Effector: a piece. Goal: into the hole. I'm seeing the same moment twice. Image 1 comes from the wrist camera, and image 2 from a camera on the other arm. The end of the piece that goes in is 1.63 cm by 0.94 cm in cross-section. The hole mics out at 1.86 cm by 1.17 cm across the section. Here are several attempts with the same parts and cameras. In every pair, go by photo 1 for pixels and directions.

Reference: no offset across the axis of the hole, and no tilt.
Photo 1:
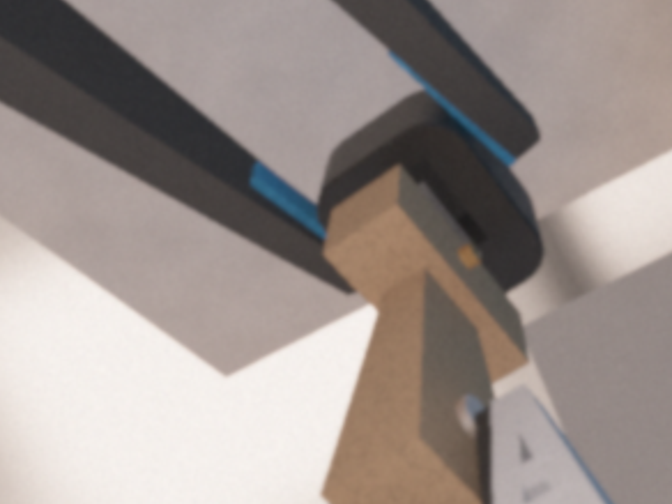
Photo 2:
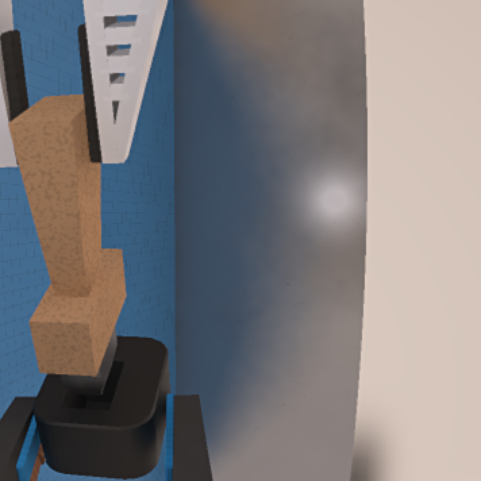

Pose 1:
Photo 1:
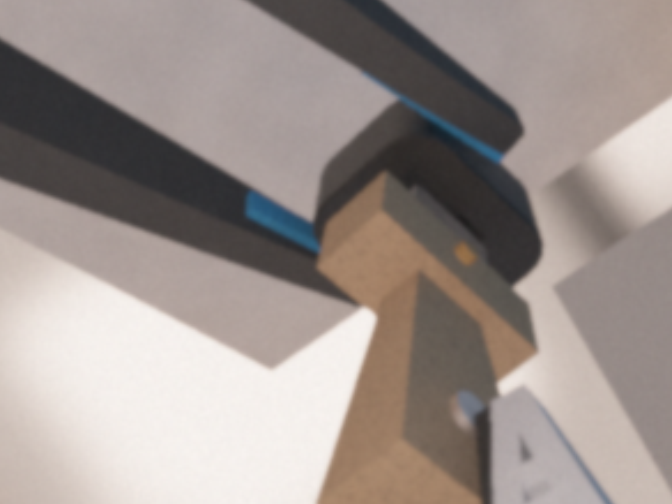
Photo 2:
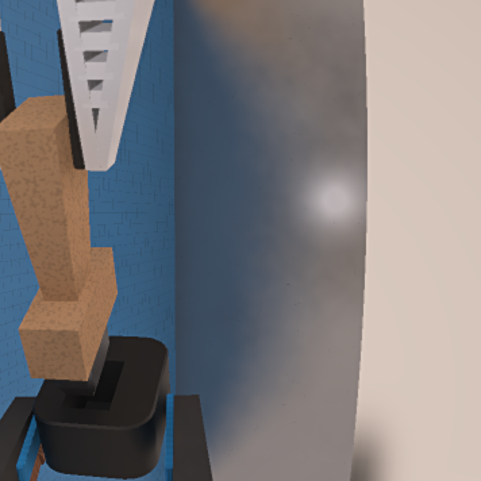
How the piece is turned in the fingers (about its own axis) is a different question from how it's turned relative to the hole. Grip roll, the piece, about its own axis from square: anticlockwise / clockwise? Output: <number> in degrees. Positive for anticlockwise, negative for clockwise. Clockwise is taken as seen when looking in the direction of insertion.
8

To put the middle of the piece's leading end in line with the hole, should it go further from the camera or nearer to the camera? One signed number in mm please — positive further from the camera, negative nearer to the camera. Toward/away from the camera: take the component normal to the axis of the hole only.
1.4

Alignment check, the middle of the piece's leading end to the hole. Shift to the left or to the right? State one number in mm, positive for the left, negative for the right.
1.0

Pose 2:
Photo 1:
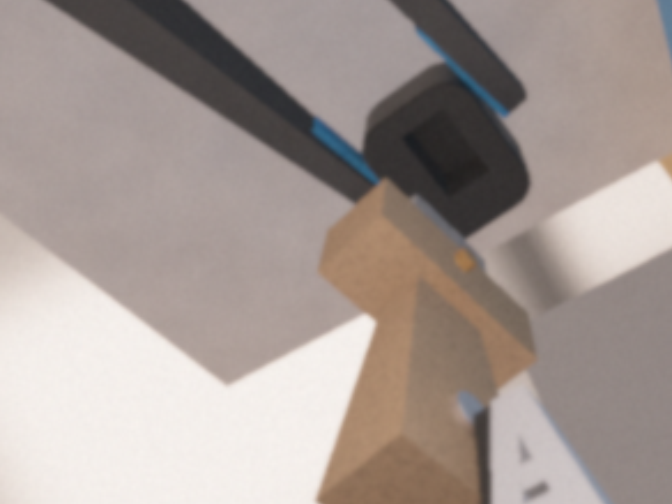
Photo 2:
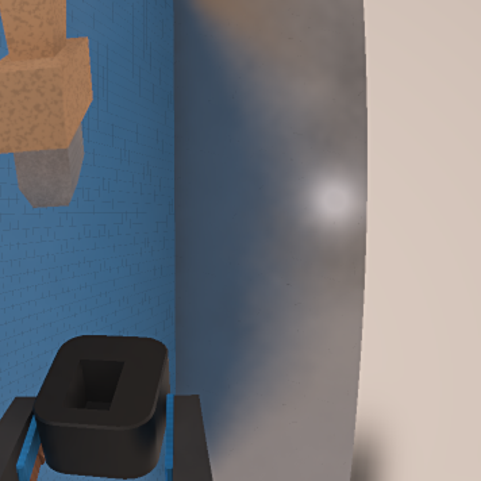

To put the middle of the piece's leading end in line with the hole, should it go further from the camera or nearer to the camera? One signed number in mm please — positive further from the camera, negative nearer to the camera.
6.3

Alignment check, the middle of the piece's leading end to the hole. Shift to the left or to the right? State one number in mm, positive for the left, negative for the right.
-4.3

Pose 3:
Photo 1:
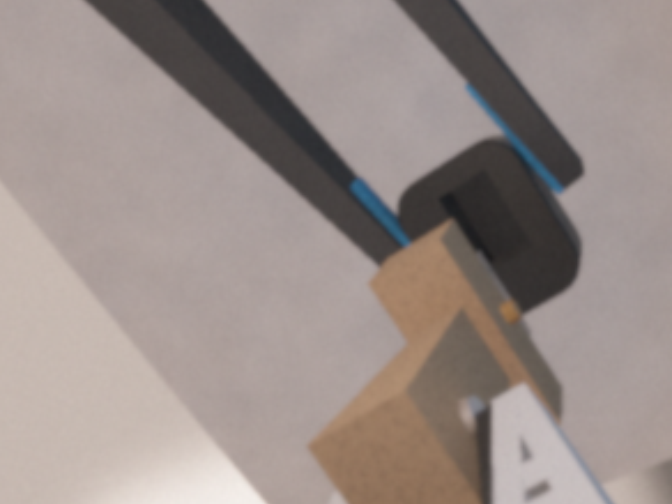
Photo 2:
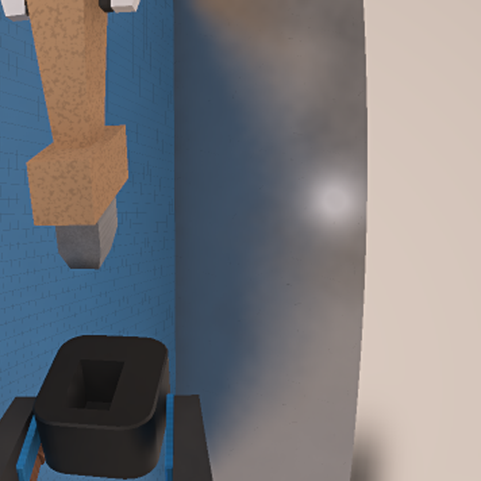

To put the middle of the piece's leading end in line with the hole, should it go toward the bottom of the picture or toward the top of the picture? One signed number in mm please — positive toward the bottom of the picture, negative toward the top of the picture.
-7.6

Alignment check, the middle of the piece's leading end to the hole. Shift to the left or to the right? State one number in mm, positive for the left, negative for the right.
4.1

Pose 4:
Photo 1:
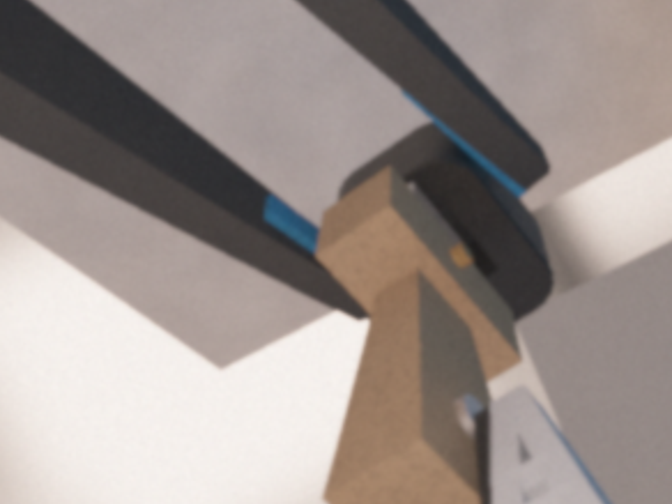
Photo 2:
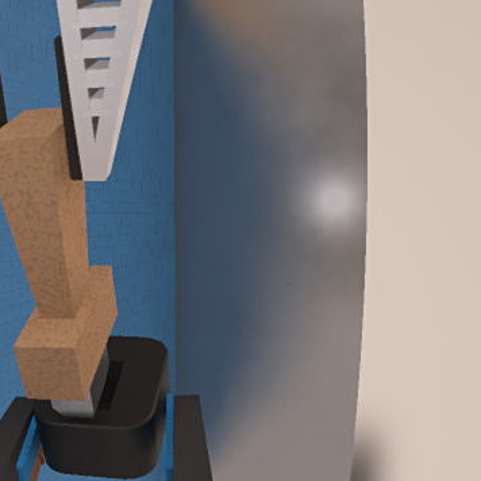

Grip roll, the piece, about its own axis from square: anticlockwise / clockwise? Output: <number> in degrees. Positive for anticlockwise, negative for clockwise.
0

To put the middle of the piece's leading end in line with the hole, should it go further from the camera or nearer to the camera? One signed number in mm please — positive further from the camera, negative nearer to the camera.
6.1

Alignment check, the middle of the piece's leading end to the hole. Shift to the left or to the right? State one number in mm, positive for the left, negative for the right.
-3.6
